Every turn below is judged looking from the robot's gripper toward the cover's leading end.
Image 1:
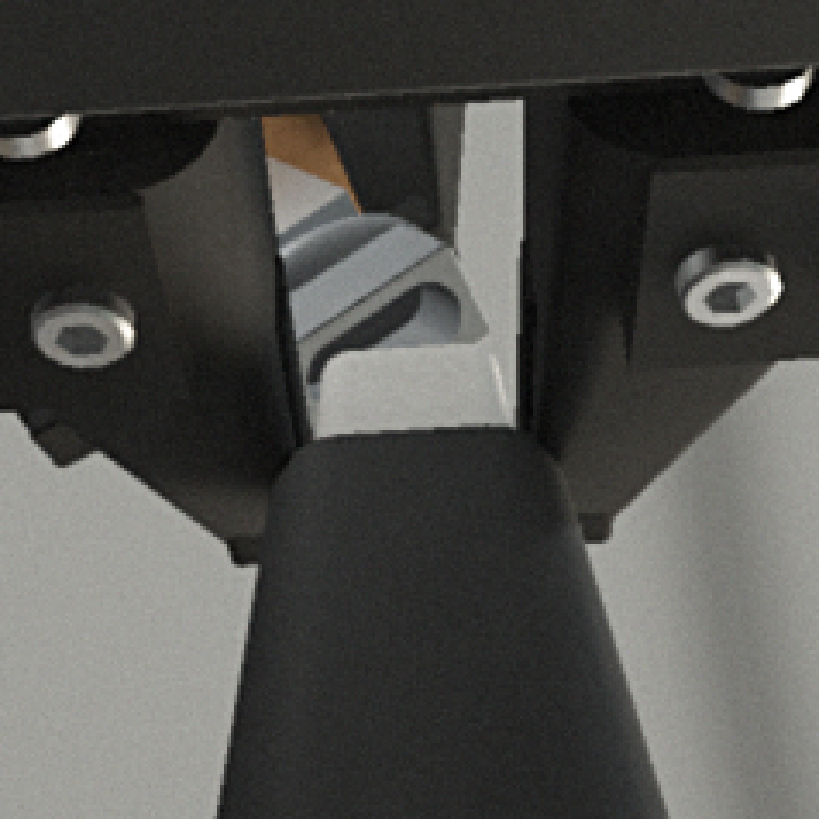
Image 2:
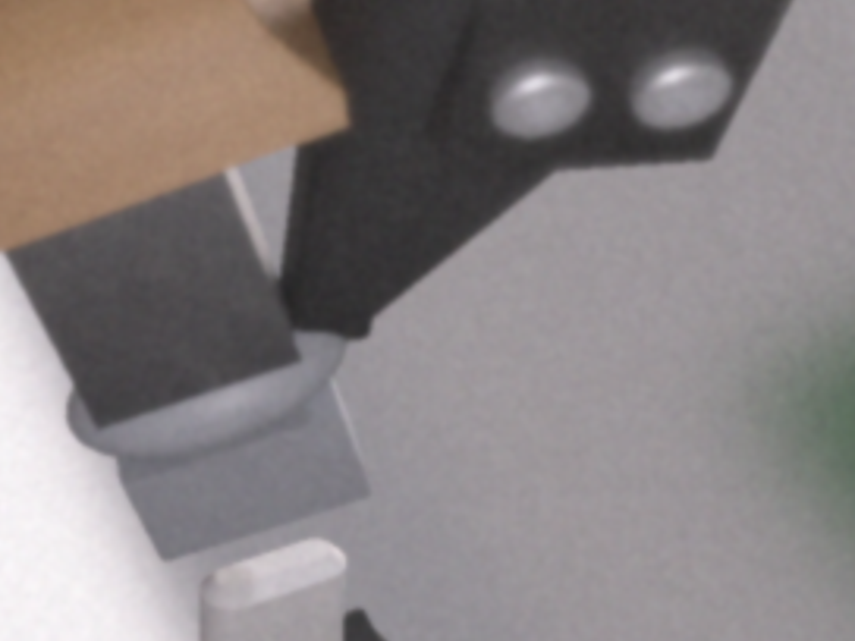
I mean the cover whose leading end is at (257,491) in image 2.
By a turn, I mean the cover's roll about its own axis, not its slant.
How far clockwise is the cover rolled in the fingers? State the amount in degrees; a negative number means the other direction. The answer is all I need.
-1
